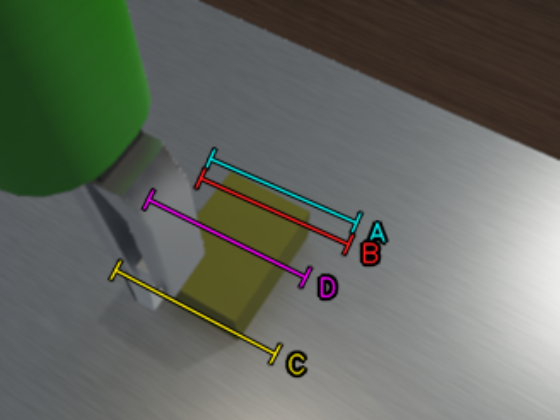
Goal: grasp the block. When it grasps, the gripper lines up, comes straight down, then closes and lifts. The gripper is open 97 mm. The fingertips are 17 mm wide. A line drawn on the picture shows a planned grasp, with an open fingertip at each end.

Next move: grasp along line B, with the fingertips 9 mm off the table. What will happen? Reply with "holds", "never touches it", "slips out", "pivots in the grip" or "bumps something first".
holds
